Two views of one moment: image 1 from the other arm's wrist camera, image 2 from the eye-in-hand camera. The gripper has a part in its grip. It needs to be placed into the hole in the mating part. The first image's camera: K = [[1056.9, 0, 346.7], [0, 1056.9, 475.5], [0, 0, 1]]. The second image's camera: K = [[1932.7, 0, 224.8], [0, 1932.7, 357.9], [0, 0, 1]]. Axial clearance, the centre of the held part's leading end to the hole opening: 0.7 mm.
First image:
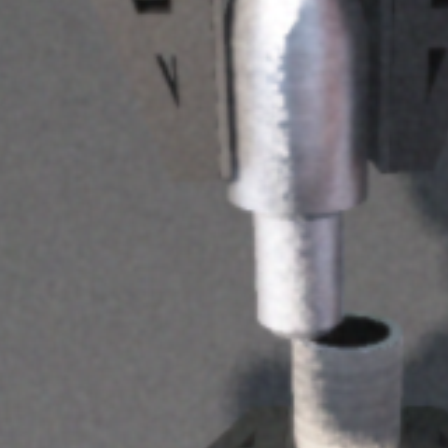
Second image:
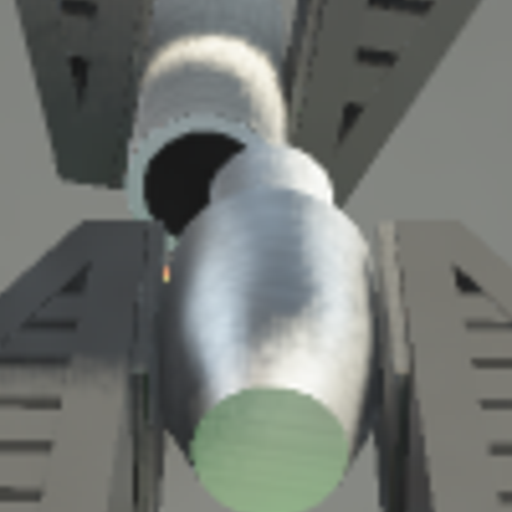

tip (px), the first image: (301, 328)
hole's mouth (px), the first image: (347, 331)
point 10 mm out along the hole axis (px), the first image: (347, 239)
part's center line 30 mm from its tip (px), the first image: (294, 18)
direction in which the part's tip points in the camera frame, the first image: [0.00, 0.87, 0.50]
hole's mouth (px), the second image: (204, 188)
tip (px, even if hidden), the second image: (271, 193)
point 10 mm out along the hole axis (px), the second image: (200, 248)
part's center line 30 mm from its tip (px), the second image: (270, 402)
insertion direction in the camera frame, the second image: [0.02, -0.49, 0.87]
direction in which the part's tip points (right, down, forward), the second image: [0.02, -0.49, 0.87]
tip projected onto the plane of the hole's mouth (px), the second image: (271, 190)
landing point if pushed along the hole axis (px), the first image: (301, 334)

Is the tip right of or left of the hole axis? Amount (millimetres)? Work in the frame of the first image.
left, 5 mm

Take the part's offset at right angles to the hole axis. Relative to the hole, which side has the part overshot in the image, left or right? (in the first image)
Left

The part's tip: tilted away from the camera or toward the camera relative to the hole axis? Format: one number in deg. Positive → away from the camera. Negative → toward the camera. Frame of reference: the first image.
0

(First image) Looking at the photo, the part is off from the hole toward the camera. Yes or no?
Yes

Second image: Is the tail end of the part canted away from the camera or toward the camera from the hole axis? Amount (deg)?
0 deg
